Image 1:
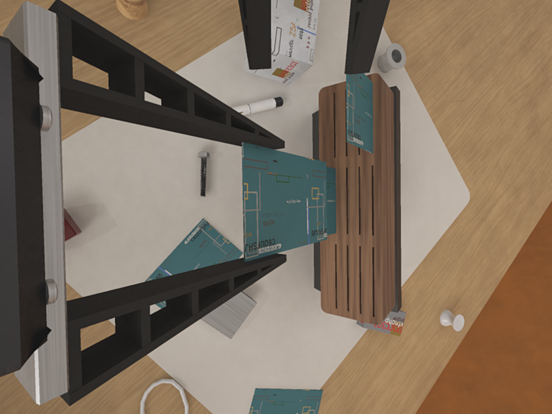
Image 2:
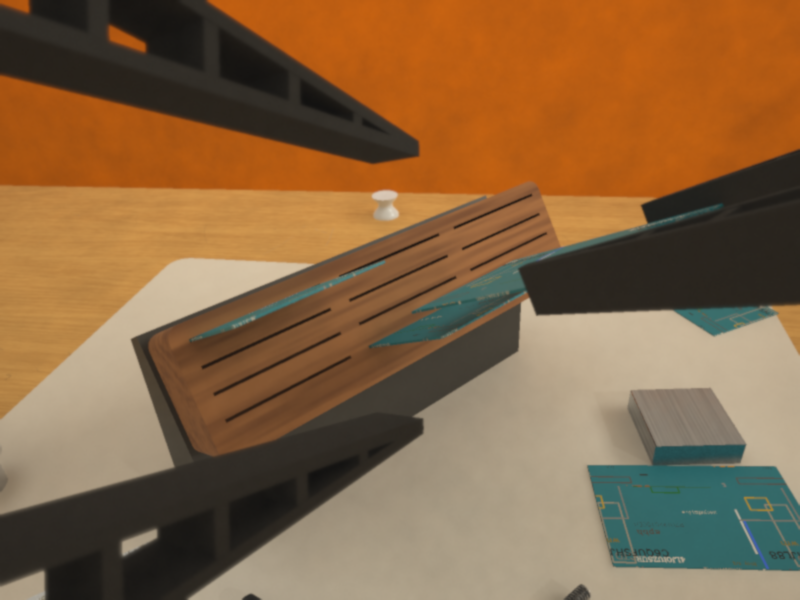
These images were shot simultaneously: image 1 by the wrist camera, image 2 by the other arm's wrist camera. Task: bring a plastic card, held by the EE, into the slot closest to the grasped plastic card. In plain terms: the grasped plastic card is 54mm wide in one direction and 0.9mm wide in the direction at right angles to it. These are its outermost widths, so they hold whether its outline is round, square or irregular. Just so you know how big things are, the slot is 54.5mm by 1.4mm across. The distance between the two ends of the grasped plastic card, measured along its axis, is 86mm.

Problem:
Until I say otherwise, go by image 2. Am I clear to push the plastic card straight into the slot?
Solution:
Yes. It's lined up and straight, so slide it straight in.
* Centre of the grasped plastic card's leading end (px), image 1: (326, 200)
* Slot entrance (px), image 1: (347, 200)
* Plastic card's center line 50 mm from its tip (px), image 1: (287, 201)
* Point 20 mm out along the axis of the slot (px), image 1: (337, 200)
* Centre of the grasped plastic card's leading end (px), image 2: (466, 285)
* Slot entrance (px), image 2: (410, 299)
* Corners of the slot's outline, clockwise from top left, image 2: (360, 321), (454, 276), (455, 279), (361, 324)
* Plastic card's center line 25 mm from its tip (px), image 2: (511, 274)
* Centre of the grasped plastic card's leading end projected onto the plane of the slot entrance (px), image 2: (410, 298)
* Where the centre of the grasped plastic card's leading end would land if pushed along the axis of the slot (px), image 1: (347, 200)
